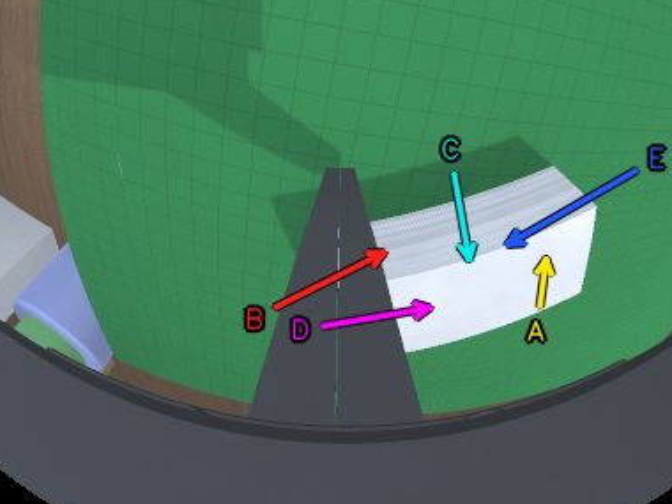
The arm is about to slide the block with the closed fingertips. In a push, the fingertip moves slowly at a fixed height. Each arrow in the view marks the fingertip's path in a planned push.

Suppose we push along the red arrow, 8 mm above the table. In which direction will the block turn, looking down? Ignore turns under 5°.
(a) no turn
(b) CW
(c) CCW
b
